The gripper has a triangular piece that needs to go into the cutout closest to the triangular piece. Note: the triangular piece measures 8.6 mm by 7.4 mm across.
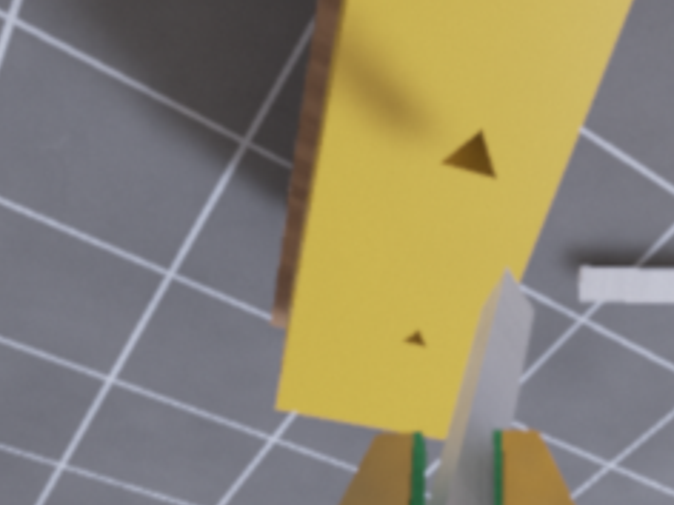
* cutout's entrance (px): (472, 157)
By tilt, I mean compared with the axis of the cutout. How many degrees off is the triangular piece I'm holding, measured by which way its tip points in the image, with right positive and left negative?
7°
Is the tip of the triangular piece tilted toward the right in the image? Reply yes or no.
yes
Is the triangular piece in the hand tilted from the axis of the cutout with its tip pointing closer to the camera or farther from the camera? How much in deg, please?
17 degrees farther
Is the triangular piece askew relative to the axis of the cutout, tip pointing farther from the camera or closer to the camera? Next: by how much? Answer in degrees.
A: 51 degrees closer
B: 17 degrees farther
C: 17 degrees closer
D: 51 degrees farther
B
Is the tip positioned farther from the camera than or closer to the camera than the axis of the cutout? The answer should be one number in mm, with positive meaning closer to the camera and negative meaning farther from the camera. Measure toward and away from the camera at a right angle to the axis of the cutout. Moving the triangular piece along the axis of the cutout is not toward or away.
-10
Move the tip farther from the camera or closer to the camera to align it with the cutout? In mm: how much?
10 mm closer
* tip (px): (507, 295)
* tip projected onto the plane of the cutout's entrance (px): (505, 209)
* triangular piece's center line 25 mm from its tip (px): (489, 372)
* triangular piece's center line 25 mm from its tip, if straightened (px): (510, 412)
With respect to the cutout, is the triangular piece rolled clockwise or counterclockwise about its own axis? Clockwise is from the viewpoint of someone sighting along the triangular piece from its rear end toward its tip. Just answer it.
counterclockwise
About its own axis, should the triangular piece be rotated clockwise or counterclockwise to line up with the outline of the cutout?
clockwise
